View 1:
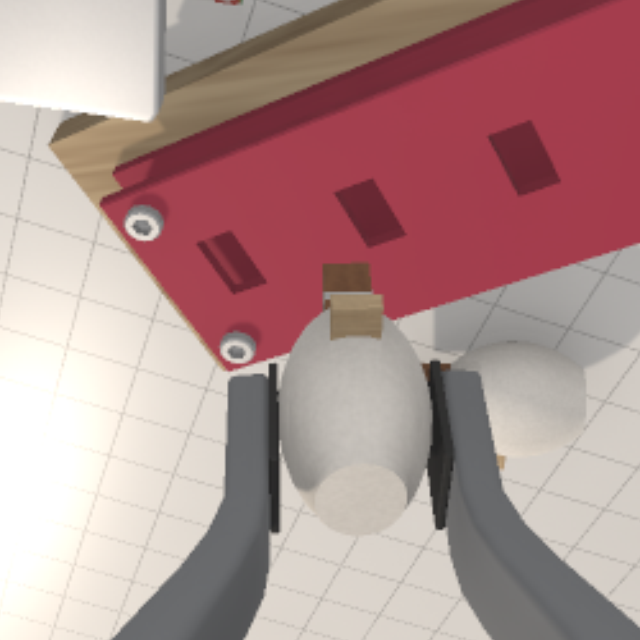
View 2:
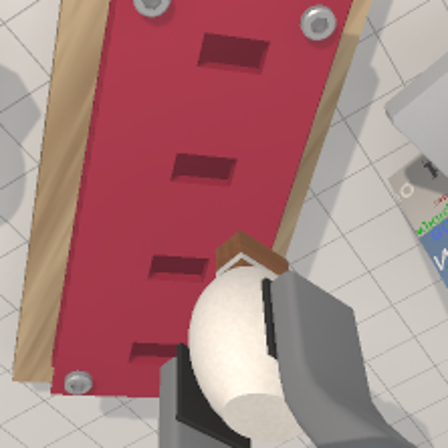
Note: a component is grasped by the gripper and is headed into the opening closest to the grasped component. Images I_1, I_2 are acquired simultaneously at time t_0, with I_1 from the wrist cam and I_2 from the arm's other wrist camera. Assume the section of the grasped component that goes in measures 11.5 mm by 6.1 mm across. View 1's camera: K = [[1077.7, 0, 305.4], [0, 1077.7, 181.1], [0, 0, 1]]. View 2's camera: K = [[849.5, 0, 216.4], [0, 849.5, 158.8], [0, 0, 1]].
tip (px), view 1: (344, 292)
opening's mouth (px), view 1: (370, 214)
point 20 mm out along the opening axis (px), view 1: (361, 300)
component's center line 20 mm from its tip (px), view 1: (353, 409)
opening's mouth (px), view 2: (203, 170)
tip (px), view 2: (251, 253)
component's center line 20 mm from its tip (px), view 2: (259, 345)
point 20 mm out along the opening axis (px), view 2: (219, 235)
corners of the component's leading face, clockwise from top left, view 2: (217, 248), (240, 229), (286, 259), (263, 277)
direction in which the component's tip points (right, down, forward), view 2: [-0.03, -0.62, 0.78]
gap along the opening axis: 24 mm
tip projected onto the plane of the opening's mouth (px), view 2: (229, 174)
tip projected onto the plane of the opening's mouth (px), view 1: (357, 188)
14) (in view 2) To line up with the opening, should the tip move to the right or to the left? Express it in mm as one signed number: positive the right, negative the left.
-5
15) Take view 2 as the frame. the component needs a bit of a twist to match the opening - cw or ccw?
ccw
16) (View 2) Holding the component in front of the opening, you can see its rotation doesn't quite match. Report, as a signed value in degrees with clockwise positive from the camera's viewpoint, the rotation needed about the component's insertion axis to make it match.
-29 degrees
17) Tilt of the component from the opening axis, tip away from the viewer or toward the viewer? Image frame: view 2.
toward
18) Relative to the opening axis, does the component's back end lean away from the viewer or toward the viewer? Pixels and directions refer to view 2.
away
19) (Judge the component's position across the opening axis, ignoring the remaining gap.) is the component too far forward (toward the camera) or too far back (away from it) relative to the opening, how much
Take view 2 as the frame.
too far back, 3 mm
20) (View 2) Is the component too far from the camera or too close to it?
Too far from the camera, by 3 mm.
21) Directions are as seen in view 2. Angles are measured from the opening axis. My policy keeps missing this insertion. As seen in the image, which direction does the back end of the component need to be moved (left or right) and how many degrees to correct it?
Right, 8 degrees
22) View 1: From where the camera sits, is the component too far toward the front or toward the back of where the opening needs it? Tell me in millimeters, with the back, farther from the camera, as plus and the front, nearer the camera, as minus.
-5 mm
